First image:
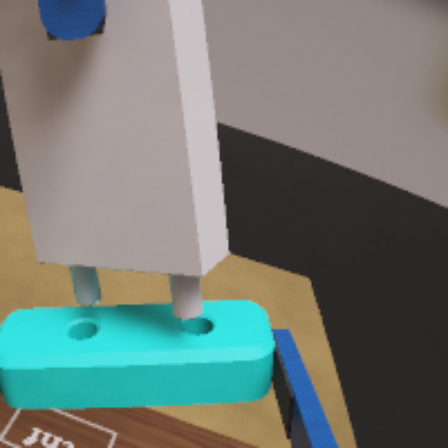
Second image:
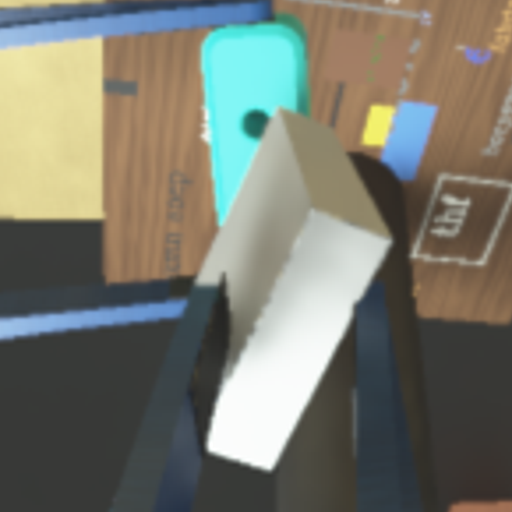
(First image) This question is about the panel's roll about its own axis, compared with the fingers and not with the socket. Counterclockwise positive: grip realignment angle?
+28°
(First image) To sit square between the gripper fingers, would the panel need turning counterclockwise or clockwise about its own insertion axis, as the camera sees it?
Counterclockwise
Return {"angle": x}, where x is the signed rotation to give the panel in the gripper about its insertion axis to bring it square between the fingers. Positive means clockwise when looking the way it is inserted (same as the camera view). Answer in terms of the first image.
{"angle": -28}
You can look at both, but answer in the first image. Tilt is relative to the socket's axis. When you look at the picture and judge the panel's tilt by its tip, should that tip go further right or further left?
The tip should go further left.
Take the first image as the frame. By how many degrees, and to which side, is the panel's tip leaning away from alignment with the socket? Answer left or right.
3 degrees, right
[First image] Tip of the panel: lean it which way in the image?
Left
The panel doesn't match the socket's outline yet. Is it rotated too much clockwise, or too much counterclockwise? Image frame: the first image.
It's rotated too much clockwise.
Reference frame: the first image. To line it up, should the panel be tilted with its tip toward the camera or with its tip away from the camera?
Tilt it 10° with its tip away from the camera.
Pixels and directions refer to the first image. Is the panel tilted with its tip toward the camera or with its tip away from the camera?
It's tilted 10° with its tip toward the camera.
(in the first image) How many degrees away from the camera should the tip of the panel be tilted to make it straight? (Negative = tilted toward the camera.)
10°
